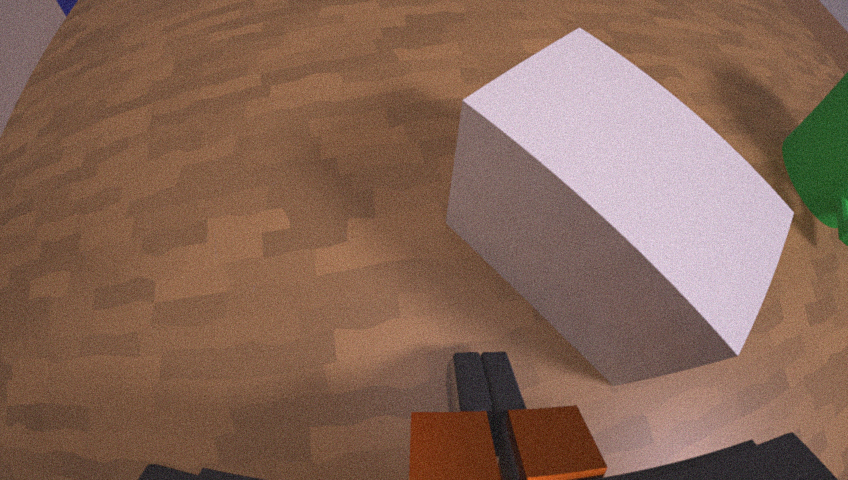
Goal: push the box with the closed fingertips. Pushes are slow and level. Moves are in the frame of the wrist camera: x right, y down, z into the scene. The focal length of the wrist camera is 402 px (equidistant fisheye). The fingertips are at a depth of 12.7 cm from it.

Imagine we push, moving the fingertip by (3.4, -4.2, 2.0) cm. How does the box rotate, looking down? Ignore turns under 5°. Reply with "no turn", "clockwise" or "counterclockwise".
clockwise
